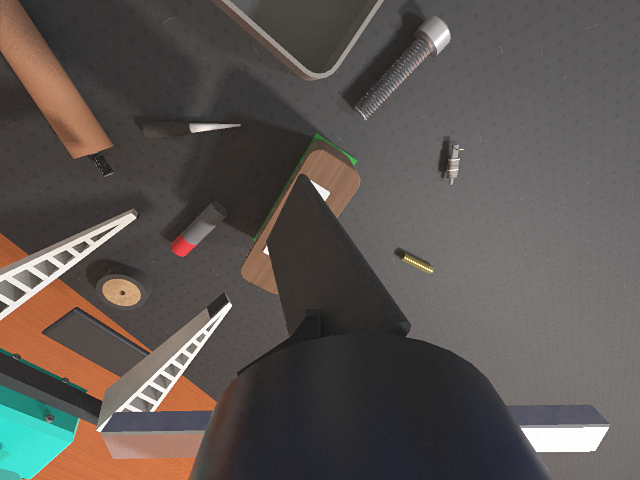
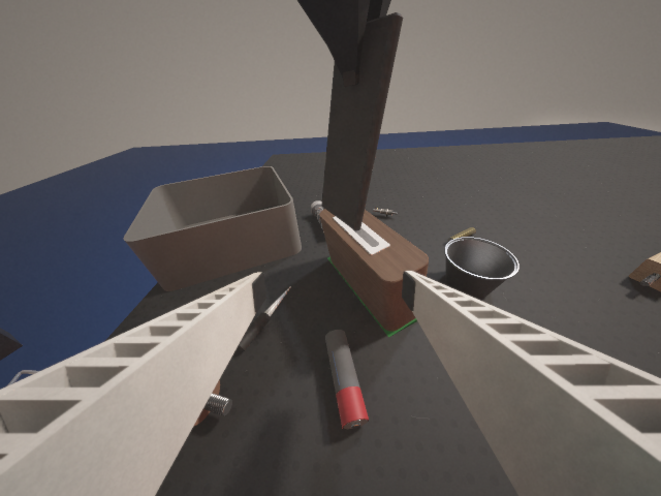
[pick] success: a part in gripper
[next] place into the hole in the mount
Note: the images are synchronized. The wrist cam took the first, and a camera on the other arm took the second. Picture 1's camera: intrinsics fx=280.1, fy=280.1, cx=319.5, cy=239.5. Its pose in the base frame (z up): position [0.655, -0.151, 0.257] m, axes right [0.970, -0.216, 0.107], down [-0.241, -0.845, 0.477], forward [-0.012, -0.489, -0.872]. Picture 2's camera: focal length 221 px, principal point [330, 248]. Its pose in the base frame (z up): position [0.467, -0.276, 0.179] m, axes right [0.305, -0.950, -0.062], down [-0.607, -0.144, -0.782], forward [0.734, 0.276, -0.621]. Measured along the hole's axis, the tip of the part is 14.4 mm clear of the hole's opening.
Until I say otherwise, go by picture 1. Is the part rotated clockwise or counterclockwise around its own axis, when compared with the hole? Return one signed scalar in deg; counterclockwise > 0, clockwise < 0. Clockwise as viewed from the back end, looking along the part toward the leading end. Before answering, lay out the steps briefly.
Across its leading end, its midline runs from [269, 242] to [303, 175]
Matched to the hole, that would run from [267, 241] to [306, 177]
So it's rolled about 5° counterclockwise
Answer: 5

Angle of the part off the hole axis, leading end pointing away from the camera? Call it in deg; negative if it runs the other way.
-4

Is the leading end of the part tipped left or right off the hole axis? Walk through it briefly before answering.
Leading end at [285, 210]
50 mm back along its center line: [302, 251]
If it were straight, that would be at [274, 240]
The difference has a component of 30.3 px right
At about 1.86 px/mm, that's 30.3 / 1.86 = 16.3 mm
Its back end leans asin(16.3 / 50) = 19° that way, so its leading end points left
Answer: left

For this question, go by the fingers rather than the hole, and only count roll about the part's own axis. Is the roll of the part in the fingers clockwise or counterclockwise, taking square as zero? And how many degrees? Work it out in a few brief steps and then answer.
Across its leading end, its midline runs from [269, 242] to [303, 175]
Square in the fingers, that would run from [288, 243] to [282, 172]
So it's rolled about 30° clockwise
Answer: 30 deg clockwise

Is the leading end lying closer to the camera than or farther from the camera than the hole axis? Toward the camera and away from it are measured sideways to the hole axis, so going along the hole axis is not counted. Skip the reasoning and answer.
closer
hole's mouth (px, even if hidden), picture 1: [294, 223]
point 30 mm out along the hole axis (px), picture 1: [290, 240]
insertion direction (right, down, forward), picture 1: [0.01, -0.41, 0.91]
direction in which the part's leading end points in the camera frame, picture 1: [-0.28, -0.54, 0.80]
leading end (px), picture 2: [339, 217]
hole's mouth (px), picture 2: [358, 229]
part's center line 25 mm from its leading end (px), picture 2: [342, 190]
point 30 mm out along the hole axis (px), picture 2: [354, 201]
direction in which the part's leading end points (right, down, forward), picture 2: [-0.11, 0.84, 0.53]
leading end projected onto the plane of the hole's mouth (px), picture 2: [341, 229]
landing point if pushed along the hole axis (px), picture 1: [288, 204]
